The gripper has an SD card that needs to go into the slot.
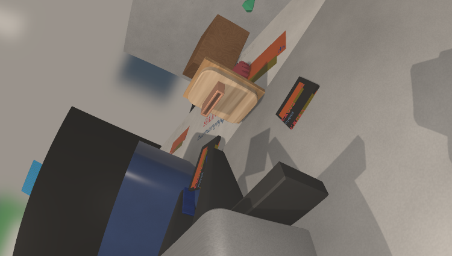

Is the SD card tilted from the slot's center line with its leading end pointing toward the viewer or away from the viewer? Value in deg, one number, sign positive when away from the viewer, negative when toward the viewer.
-16
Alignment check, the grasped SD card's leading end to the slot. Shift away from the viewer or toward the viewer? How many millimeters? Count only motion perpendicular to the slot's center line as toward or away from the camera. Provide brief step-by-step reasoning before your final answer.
Leading end at (211, 141), slot at (211, 104)
Gap along the axis ≈ 41.6 mm
Pushed straight in, it lands at (215, 102)
Its miss has a component of 2.7 px toward the viewer
Scale that way ≈ 1.02 px/mm
Offset = 2.7 / 1.02 = 2.6 mm
So: 2.6 mm away
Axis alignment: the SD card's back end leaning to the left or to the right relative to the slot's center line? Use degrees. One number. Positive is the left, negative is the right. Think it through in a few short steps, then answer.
Leading end at (211, 141)
30 mm back along its center line: (197, 186)
If it were straight, that would be at (205, 182)
The difference has a component of 8.4 px to the left
At about 1.78 px/mm, that's 8.4 / 1.78 = 4.7 mm
Its back end leans asin(4.7 / 30) = 9° that way, so its leading end points to the right
So: 9
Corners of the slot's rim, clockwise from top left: (218, 93), (221, 94), (205, 115), (203, 114)
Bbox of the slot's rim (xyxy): [203, 93, 221, 115]
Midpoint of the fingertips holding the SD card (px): (200, 174)
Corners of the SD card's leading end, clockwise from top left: (202, 146), (218, 134), (221, 136), (204, 147)
